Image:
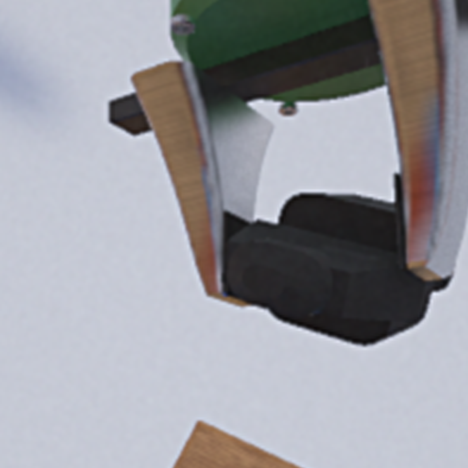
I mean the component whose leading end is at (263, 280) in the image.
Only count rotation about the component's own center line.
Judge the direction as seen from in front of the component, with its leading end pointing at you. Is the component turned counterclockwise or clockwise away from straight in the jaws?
clockwise
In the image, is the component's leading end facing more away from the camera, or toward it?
toward
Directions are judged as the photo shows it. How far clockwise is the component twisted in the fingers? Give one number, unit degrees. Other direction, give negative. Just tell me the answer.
22.9
